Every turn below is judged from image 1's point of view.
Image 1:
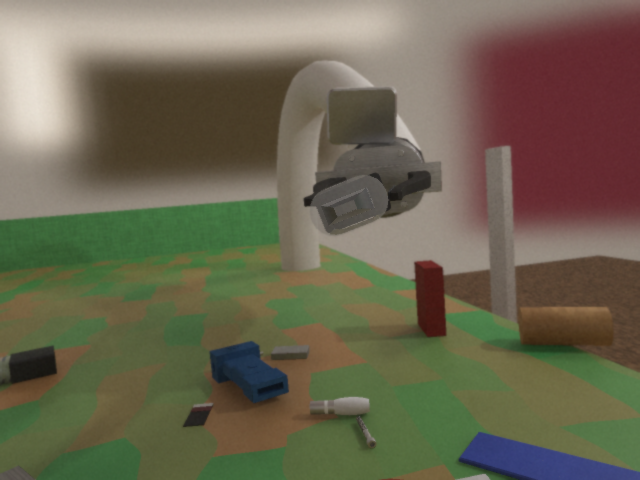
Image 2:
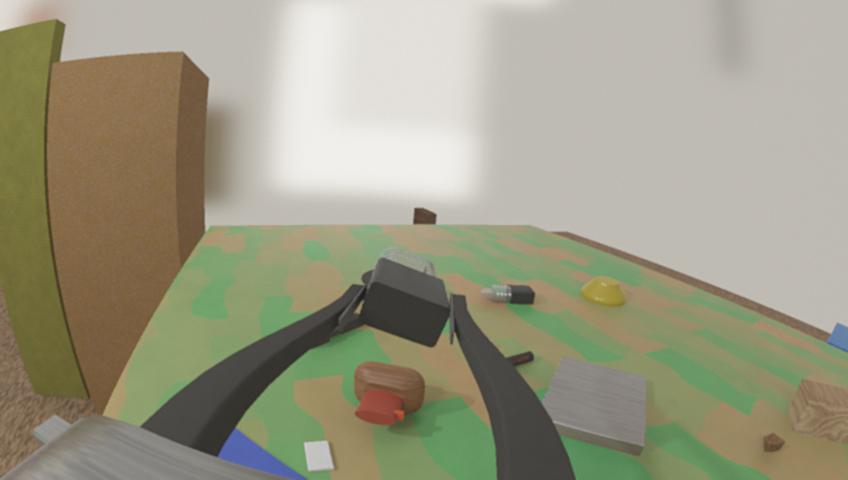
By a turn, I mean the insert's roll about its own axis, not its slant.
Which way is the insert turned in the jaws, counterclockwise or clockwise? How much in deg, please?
counterclockwise, 18°
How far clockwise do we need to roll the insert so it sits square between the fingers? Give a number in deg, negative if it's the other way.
18
